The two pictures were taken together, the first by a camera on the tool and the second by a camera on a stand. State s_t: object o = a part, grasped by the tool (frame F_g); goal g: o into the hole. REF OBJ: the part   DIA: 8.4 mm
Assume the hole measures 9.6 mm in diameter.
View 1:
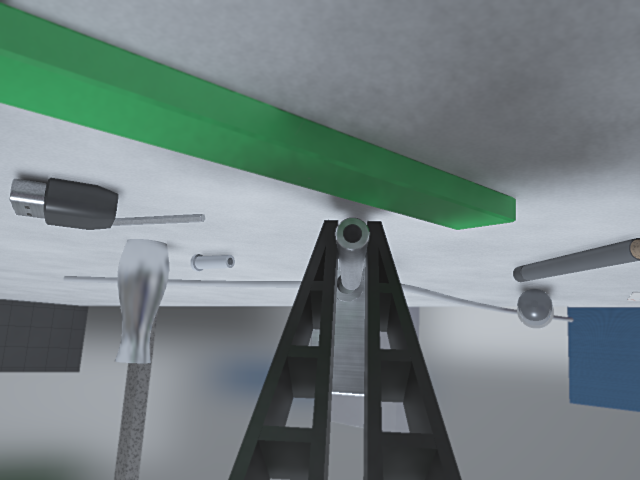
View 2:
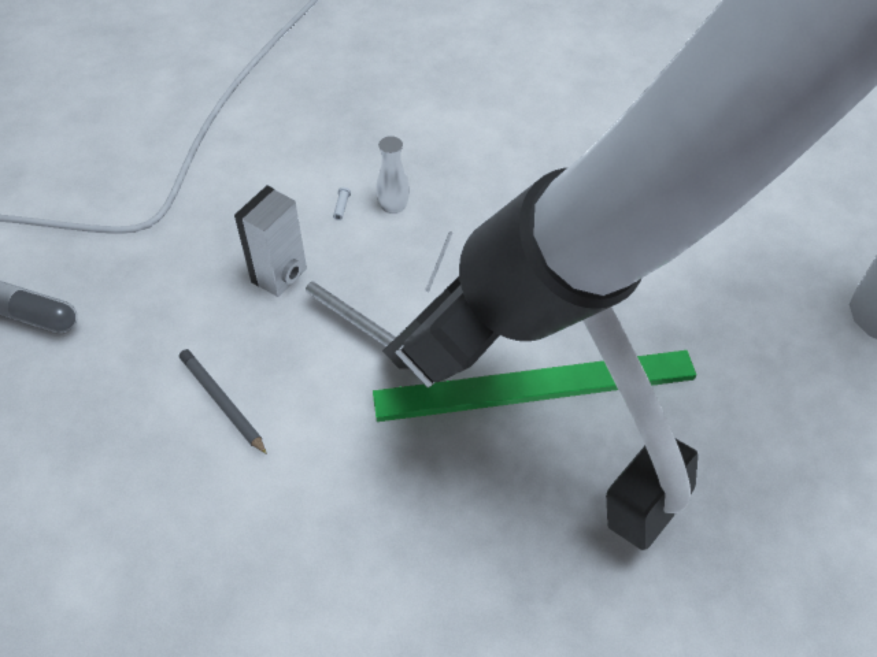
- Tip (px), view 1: (351, 280)
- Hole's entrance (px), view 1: (346, 283)
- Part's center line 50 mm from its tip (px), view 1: (351, 263)
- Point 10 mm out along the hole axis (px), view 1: (344, 281)
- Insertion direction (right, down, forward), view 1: [0.13, 0.19, 0.97]
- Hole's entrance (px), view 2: (294, 272)
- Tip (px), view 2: (310, 286)
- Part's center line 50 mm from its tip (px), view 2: (369, 327)
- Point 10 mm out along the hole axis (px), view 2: (306, 279)
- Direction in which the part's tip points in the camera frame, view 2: [-0.78, -0.51, 0.36]
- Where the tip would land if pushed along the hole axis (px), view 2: (290, 275)
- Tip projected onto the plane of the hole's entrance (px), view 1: (353, 284)

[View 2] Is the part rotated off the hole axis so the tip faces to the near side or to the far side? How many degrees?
Far side, 2 degrees

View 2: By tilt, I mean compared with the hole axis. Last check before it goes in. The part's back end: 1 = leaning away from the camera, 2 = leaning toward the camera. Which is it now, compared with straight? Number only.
2

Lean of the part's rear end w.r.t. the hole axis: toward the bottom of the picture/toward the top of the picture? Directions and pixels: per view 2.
Down

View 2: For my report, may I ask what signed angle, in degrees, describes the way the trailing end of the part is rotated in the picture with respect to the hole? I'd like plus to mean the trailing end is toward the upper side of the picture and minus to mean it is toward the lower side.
-4°

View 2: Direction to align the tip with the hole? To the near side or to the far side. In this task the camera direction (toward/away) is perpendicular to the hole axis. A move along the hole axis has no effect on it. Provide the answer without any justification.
Far side
